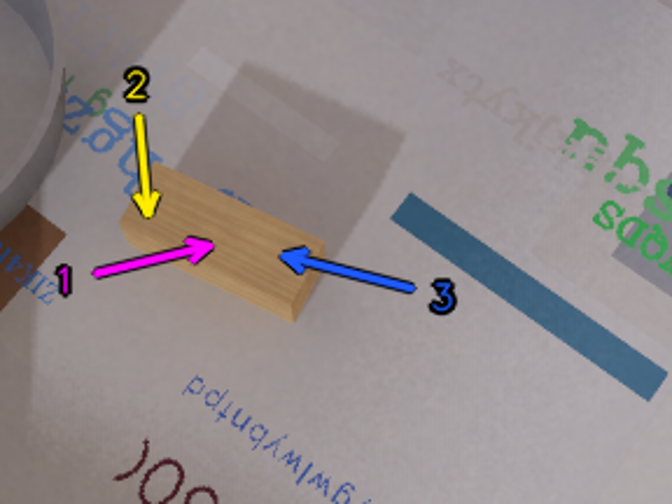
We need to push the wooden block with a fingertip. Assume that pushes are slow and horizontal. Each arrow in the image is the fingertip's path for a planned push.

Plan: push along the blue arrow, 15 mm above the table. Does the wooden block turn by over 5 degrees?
No
